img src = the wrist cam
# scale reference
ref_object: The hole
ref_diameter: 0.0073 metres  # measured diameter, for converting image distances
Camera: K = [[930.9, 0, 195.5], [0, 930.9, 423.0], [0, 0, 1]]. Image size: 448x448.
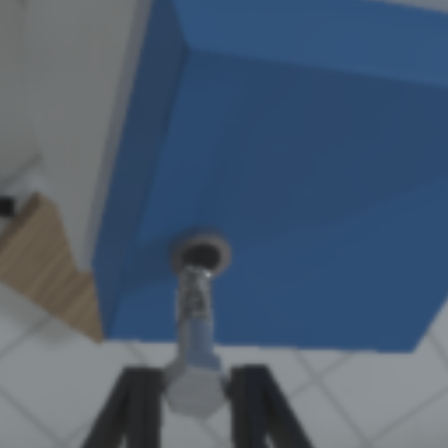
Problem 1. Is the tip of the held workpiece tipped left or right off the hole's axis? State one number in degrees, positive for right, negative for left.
7

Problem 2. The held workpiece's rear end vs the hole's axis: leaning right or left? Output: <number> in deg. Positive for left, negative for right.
7

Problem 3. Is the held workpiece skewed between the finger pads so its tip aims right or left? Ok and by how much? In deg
0 degrees

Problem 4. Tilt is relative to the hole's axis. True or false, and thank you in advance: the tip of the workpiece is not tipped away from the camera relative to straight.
False

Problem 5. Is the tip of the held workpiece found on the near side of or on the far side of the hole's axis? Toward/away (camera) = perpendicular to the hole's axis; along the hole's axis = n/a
Far side
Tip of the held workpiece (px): [194, 280]
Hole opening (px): [201, 259]
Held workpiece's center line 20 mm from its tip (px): [195, 344]
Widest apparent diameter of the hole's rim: 41 px
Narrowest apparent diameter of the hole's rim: 30 px
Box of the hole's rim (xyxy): [180, 243, 221, 274]
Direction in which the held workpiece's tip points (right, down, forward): [-0.01, -0.64, 0.77]
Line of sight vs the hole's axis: 45 degrees

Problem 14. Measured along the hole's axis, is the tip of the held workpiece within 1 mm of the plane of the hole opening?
Yes
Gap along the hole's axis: 1.0 mm
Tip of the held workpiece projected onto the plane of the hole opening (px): [193, 276]
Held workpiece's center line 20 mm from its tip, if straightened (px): [215, 365]
